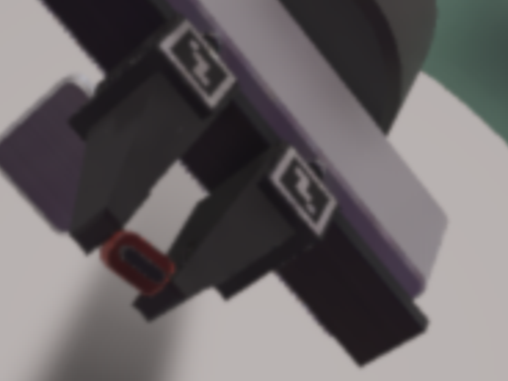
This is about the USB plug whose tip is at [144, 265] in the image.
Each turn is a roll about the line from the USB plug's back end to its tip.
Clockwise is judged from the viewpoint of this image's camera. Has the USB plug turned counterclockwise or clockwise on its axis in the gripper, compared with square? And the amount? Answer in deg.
Counterclockwise, 10 degrees
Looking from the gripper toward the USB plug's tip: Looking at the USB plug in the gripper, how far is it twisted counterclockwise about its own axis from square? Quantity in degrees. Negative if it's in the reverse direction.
-10
